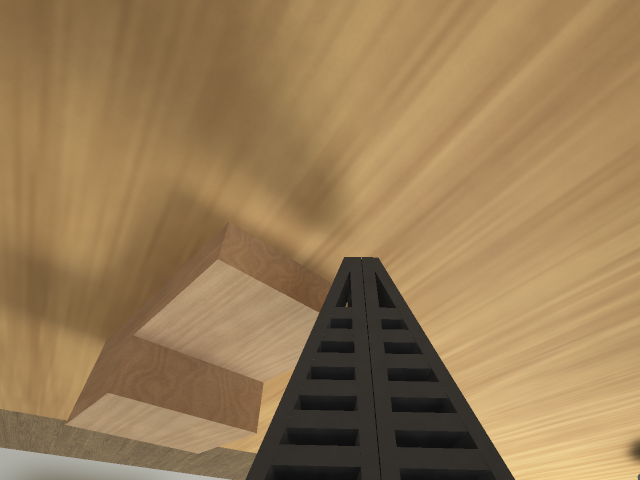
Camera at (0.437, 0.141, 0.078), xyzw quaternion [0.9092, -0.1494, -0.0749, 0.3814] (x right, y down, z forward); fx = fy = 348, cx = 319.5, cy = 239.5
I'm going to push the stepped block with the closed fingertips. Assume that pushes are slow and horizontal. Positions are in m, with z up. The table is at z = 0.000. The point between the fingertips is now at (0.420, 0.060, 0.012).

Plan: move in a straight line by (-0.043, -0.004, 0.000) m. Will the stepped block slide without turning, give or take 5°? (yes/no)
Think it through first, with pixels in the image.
The push goes from (359, 273) to (239, 303).
In the image, it goes mostly left.
The center of mass is at (198, 363). Projected to the push's height, it's at (200, 357).
The push's line passes above the center of mass.
Pushing left, above the center of mass, turns it counterclockwise.
Answer: no
